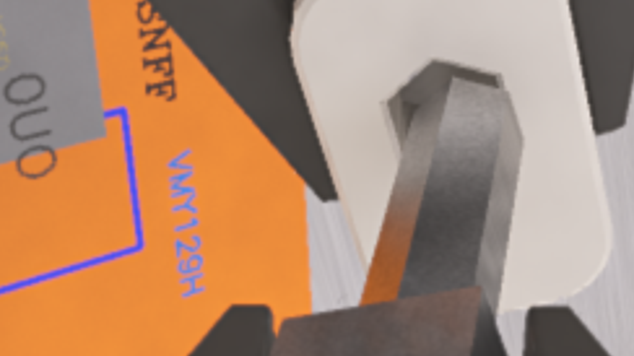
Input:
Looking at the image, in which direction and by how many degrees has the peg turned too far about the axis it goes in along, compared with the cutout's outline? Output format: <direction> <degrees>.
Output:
counterclockwise 3.9

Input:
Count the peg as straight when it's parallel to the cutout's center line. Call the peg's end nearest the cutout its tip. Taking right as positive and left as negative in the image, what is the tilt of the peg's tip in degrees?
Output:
9.7°

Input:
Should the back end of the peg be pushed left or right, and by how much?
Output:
Right, 9.7°

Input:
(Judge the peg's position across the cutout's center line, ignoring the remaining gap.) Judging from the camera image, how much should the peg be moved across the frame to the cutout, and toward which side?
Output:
2 mm toward the left

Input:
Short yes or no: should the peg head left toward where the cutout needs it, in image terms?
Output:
Yes

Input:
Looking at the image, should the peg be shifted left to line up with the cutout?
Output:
Yes

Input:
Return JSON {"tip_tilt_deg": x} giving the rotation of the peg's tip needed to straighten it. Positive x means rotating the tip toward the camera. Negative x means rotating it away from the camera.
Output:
{"tip_tilt_deg": -1.9}

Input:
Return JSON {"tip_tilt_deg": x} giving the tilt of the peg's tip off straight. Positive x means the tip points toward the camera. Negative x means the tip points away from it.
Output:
{"tip_tilt_deg": 1.9}

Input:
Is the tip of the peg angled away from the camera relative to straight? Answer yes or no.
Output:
no

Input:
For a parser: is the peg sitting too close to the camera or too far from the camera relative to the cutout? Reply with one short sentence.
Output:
It is too close to the camera.
